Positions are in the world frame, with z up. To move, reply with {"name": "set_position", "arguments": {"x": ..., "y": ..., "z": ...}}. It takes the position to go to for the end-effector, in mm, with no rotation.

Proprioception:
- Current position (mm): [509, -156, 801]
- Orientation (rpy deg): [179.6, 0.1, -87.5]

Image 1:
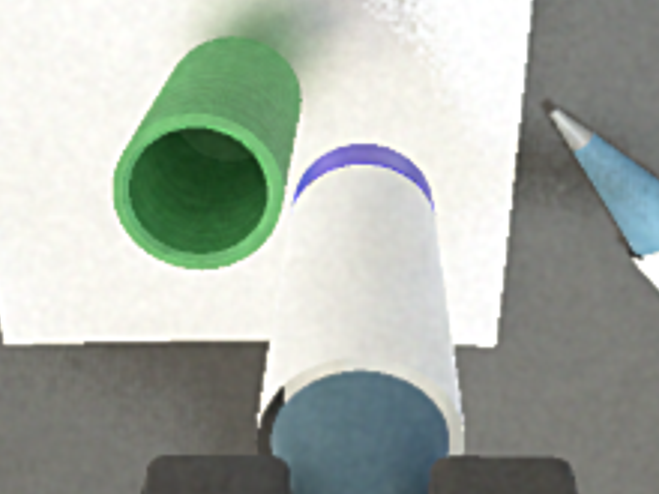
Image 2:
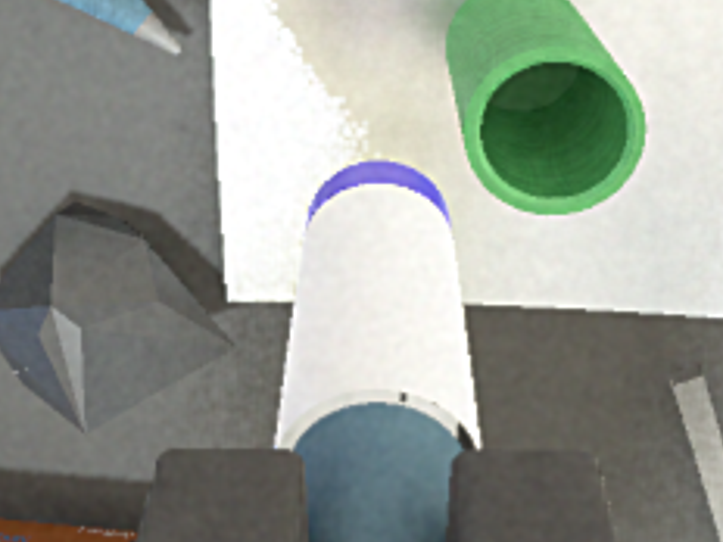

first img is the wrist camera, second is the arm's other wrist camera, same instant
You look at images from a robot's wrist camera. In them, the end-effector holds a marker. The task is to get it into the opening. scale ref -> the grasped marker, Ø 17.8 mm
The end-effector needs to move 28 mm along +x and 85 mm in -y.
{"name": "set_position", "arguments": {"x": 537, "y": -241, "z": 801}}
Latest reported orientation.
[179.6, 0.1, -87.5]
